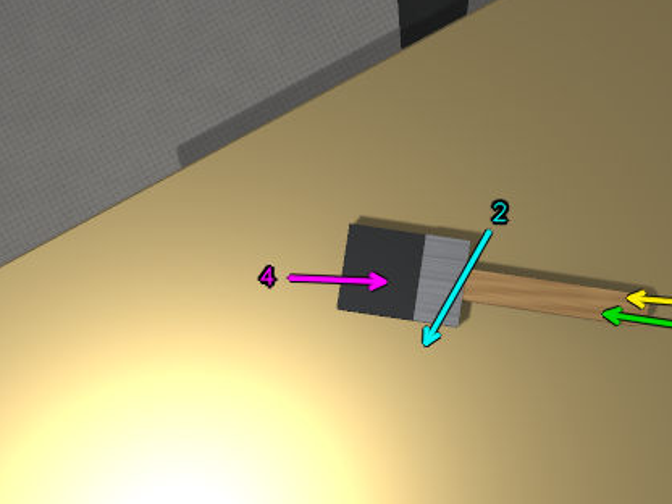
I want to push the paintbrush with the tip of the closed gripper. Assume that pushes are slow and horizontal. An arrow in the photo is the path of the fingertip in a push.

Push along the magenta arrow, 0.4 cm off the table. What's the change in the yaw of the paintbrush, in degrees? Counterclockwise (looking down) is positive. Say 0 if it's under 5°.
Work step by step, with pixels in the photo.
The push goes from (290, 277) to (384, 281).
In the photo, it goes mostly right.
The center of mass is at (461, 284).
The push's line passes through the center of mass.
Pushing right, through the center of mass, slides it with almost no turn.
Answer: 0
